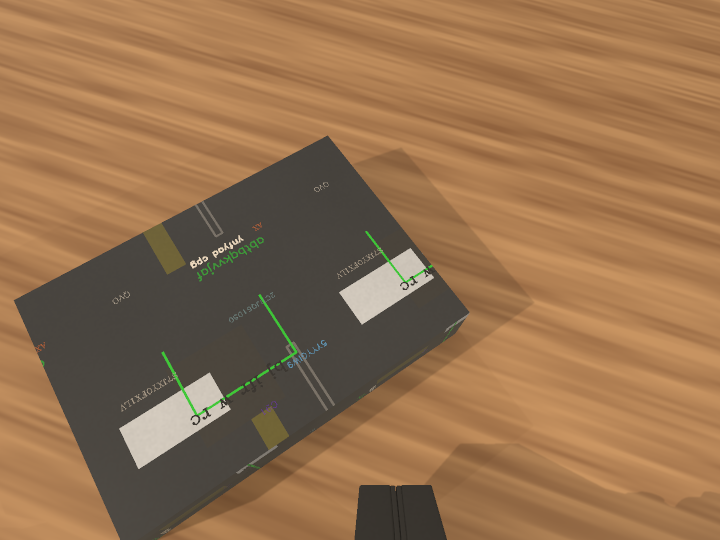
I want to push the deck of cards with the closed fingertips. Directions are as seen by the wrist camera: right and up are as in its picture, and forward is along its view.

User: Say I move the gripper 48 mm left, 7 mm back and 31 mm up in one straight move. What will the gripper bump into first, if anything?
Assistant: The deck of cards
